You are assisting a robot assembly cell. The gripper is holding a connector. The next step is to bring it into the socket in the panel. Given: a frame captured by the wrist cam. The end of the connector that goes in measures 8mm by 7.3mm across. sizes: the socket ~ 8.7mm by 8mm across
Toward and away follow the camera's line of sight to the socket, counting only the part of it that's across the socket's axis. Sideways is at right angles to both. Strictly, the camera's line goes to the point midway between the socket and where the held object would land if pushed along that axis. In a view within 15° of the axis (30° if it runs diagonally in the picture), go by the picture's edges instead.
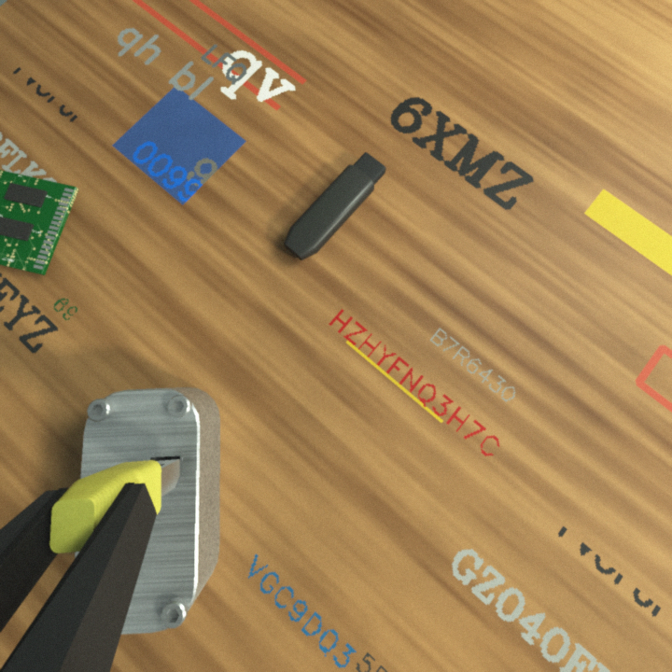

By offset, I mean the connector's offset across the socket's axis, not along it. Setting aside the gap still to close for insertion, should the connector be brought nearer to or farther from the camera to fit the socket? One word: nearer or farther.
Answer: farther
